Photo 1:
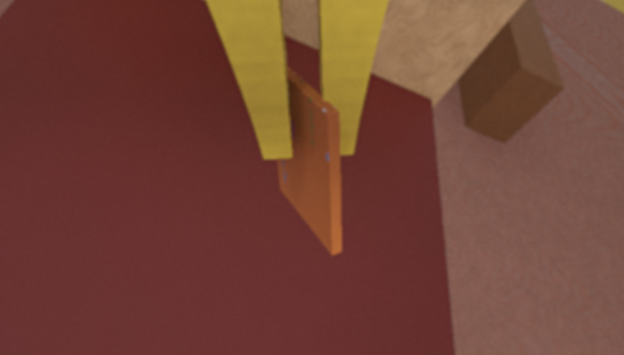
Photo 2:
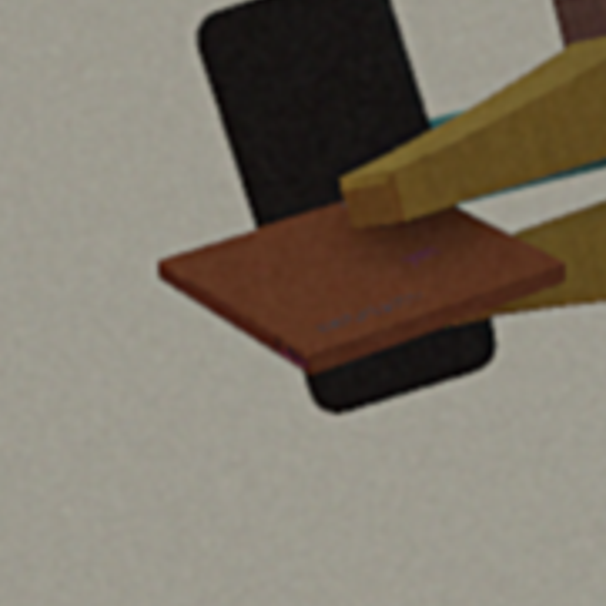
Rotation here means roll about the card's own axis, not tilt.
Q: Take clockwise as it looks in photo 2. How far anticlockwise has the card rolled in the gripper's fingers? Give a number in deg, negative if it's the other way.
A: -26
